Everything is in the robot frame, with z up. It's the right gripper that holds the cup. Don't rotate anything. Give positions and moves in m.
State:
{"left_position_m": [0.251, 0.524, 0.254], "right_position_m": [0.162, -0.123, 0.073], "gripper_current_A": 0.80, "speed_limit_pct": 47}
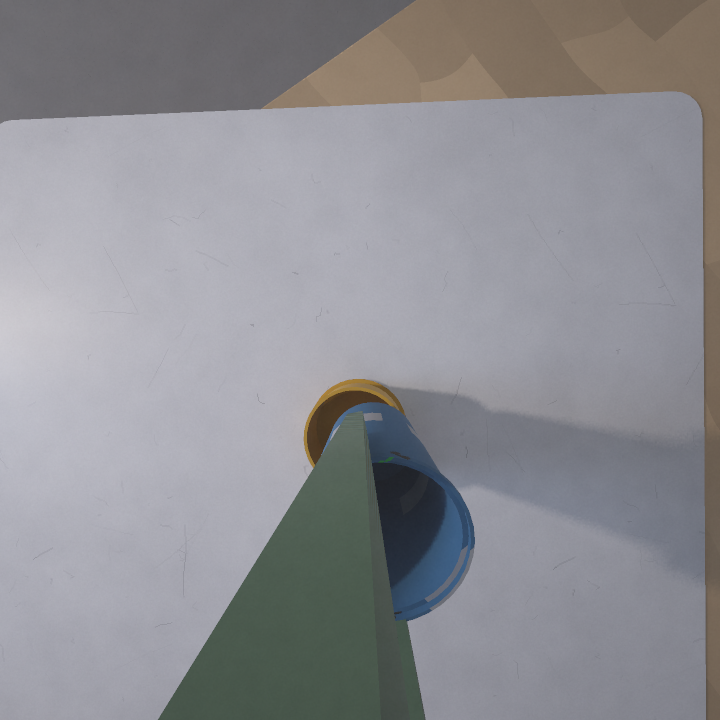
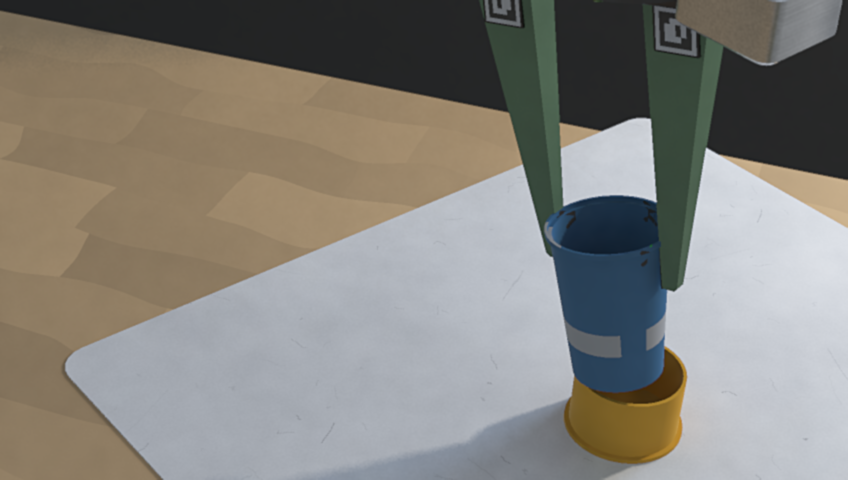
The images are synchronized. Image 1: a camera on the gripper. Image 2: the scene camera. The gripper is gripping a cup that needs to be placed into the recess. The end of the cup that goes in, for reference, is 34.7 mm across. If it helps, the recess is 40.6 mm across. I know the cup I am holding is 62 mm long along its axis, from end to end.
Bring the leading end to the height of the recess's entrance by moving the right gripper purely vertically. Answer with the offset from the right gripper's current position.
[0.000, 0.000, -0.005]
